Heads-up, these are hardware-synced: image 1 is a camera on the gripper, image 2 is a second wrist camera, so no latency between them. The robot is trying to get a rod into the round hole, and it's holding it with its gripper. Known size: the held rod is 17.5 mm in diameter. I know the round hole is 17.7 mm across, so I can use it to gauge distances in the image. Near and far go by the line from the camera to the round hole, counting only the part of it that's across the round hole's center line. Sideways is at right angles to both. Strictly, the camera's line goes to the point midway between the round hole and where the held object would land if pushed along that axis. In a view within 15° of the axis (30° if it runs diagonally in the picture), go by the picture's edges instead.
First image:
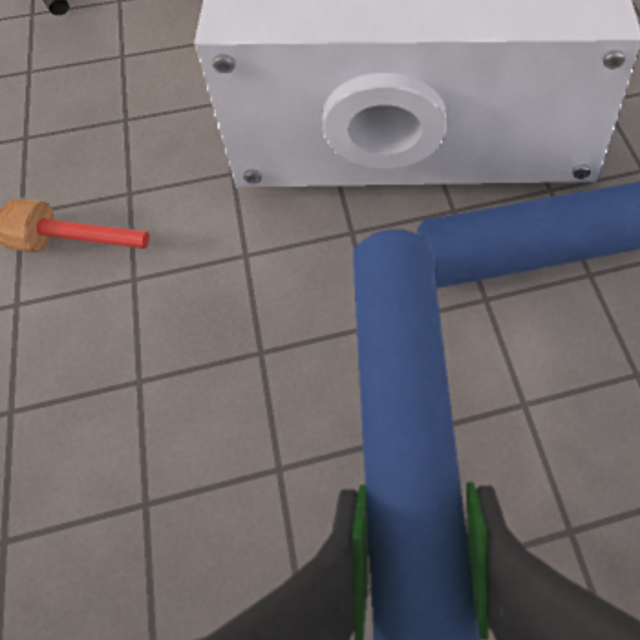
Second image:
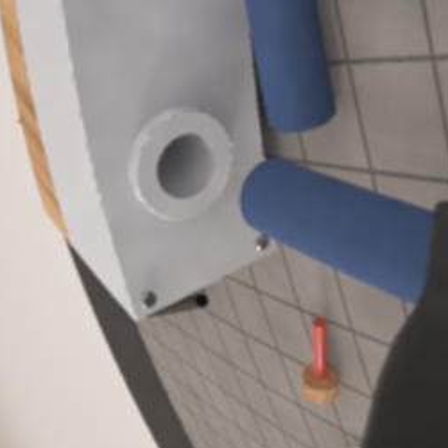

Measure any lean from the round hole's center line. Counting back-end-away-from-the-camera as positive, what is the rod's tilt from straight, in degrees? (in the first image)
2 degrees
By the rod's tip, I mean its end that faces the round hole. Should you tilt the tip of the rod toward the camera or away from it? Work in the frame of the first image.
away
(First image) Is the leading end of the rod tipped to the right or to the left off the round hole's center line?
Left
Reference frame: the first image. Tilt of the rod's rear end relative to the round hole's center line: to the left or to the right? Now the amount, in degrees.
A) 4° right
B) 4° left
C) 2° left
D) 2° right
A
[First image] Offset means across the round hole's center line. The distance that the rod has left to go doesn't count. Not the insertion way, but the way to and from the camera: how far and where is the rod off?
5.3 mm too far from the camera
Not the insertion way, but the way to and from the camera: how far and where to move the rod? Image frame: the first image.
5.3 mm closer to the camera
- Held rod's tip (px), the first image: (391, 246)
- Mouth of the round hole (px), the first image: (384, 130)
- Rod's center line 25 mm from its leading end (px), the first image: (401, 351)
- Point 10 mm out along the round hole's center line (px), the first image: (384, 162)
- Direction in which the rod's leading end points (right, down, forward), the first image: [-0.10, -0.81, 0.57]
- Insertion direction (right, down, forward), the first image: [-0.03, -0.79, 0.61]
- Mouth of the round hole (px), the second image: (186, 166)
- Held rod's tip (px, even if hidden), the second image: (266, 193)
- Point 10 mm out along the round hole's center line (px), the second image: (205, 179)
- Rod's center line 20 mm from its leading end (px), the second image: (323, 217)
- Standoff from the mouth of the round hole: 29.5 mm
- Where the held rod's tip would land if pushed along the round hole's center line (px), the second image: (202, 155)
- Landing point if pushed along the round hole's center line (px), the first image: (390, 144)
